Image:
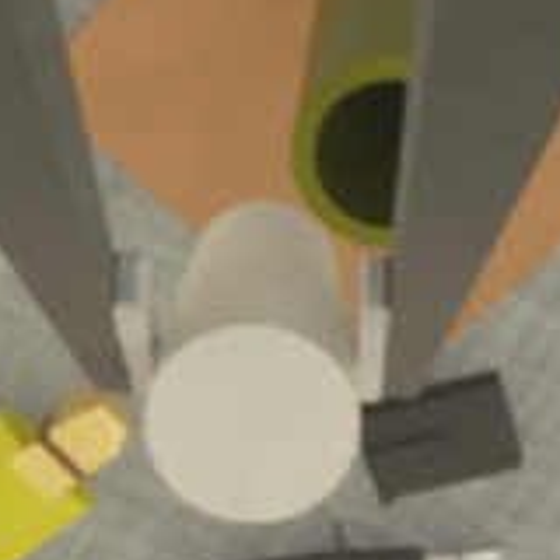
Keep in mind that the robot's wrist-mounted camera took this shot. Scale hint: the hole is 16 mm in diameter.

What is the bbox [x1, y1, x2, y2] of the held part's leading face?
[195, 200, 333, 332]
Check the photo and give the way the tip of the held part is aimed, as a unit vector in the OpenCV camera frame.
[0.02, -0.50, 0.86]
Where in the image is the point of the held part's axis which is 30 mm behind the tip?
(254, 401)
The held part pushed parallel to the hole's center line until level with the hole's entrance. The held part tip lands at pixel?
(285, 150)
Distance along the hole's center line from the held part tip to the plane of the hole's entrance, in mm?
27 mm
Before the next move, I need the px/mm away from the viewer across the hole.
9.4
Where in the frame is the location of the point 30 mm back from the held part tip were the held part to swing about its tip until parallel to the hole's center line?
(235, 436)
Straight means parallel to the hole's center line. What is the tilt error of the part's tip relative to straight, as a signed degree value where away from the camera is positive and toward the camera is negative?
+6°
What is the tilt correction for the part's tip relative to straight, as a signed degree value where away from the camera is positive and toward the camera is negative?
-6°
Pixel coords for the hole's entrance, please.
(392, 155)
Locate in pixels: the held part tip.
(265, 267)
